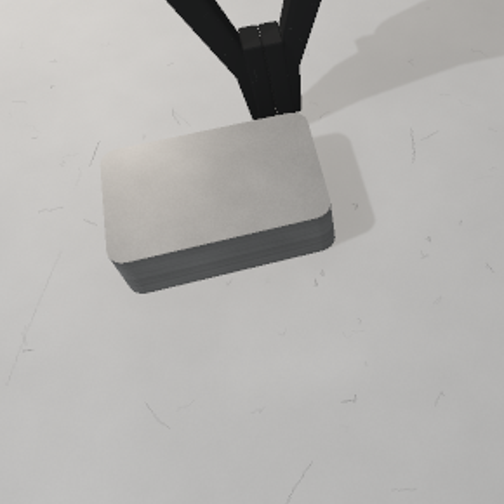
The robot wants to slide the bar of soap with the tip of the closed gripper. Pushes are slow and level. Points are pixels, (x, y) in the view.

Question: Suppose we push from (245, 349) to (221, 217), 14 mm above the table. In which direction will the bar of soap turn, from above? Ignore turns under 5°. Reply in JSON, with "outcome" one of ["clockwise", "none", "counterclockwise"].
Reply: {"outcome": "none"}
